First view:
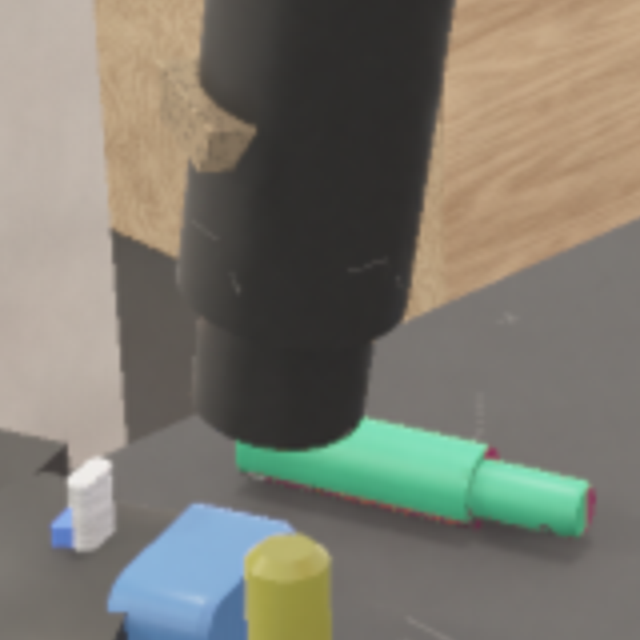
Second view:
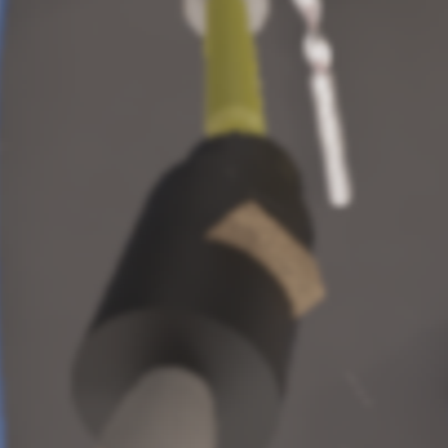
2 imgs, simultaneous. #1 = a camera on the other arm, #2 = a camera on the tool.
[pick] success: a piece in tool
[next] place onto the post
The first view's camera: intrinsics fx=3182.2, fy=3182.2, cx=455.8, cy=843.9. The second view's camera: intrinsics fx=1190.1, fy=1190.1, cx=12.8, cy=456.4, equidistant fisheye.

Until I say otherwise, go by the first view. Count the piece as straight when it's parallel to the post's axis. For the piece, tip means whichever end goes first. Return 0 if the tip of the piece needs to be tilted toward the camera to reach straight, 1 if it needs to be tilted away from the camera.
0
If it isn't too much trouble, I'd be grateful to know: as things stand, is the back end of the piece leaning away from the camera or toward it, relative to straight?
Toward
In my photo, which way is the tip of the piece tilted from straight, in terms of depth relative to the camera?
Away from the camera
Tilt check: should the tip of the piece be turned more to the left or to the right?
right
